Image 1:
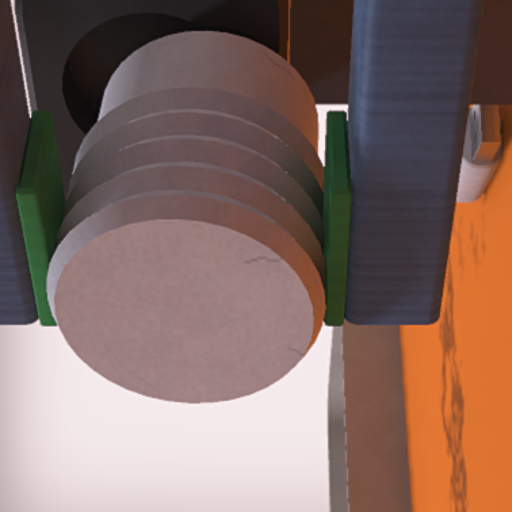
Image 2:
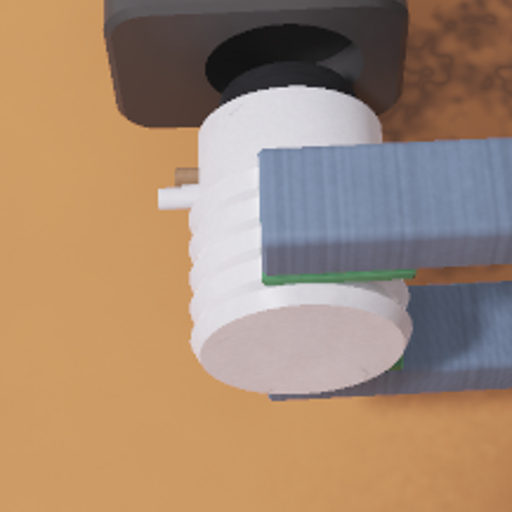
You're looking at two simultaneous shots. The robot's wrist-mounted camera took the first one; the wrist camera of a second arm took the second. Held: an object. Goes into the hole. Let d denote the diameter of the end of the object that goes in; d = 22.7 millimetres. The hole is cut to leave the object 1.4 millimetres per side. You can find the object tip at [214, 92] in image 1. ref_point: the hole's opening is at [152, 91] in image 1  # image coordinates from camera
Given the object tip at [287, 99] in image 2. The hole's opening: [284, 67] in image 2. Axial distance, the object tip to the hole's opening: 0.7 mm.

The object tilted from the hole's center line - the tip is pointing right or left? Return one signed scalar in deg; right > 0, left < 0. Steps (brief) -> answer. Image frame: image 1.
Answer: Tip at [214, 92]
30 mm back along its center line: [195, 233]
If it were straight, that would be at [208, 234]
The difference has a component of 12.8 px left
At about 7.98 px/mm, that's 12.8 / 7.98 = 1.6 mm
Its rear end leans asin(1.6 / 30) = 3° that way, so its tip points right
Answer: 3
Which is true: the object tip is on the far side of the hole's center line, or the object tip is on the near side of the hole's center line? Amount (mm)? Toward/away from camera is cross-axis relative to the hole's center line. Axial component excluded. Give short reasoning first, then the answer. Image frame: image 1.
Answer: Image 1: tip at [214, 92], hole at [152, 91]
Image 2: tip at [287, 99], hole at [284, 67]
Let g be the gap along the axis, d the offset away from image 1's camera, and s the offset to the right in image 1
s ≈ 8.7 mm
In image 1 it looks -0.9 mm out along the axis: 0.58 g + 0.81 d - 0.03 s = -0.9
In image 2 it looks 5.2 mm out along the axis: 0.85 g - 0.07 d + 0.52 s = 5.2
Solving: g = 0.7 mm, d = -1.3 mm
Answer: near side, 1.3 mm
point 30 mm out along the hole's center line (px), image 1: [138, 232]
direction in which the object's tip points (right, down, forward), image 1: [0.05, -0.73, 0.68]
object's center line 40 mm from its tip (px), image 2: [300, 321]
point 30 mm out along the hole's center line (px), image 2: [294, 237]
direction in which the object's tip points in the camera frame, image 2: [-0.07, -0.79, 0.61]
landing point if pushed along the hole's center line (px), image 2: [287, 95]
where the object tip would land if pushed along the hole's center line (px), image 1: [214, 89]
